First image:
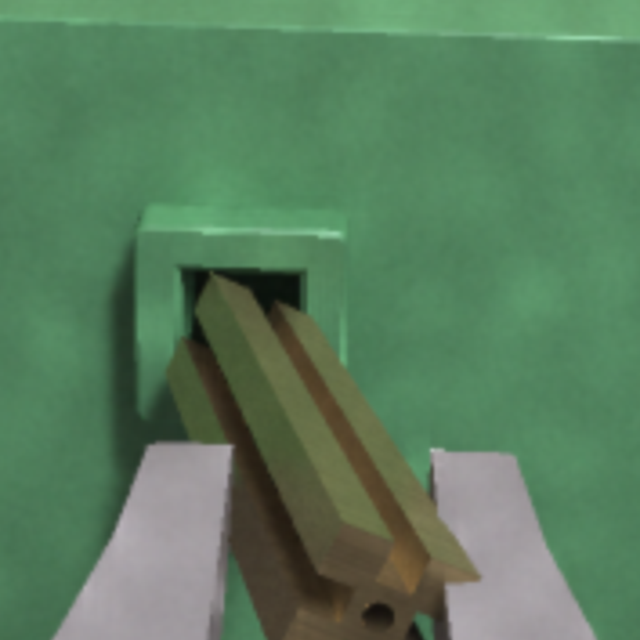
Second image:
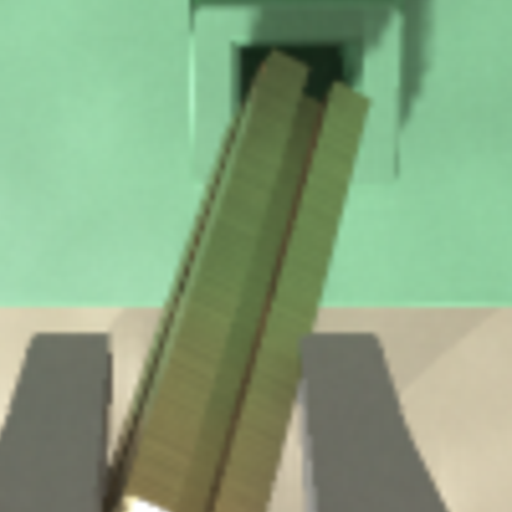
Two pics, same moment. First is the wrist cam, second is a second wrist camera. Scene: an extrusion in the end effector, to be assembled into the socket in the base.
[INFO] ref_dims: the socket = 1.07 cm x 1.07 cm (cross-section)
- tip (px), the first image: (238, 344)
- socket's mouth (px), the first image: (240, 330)
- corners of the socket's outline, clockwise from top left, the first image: (181, 273), (299, 277), (297, 386), (181, 382)
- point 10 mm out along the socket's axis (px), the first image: (234, 373)
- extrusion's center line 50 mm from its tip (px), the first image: (349, 562)
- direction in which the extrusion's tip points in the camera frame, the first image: [-0.20, -0.37, 0.91]
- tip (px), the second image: (297, 114)
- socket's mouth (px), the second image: (296, 98)
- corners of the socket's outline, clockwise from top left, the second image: (238, 46), (356, 46), (353, 150), (237, 150)
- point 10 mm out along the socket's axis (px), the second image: (300, 151)
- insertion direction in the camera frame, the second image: [0.00, -0.42, 0.91]
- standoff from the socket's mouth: 3.2 mm
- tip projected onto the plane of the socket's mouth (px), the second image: (296, 98)
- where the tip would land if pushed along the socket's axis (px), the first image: (240, 331)
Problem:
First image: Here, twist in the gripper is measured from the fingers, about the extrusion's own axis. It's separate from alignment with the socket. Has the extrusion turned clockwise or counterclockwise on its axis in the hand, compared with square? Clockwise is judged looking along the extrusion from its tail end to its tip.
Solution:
clockwise
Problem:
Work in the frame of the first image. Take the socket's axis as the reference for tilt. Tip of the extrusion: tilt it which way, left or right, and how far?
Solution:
11° to the right
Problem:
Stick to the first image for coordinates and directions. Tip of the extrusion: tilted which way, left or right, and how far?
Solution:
11° to the left
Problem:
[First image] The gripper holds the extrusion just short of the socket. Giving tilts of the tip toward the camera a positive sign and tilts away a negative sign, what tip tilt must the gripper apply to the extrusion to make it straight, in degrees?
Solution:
+6°
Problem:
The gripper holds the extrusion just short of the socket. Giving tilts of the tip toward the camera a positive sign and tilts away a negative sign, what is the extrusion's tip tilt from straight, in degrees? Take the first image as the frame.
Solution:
-6°
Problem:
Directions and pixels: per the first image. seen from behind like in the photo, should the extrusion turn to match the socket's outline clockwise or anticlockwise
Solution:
anticlockwise
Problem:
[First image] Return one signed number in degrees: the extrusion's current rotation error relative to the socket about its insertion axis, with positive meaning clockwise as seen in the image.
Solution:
25
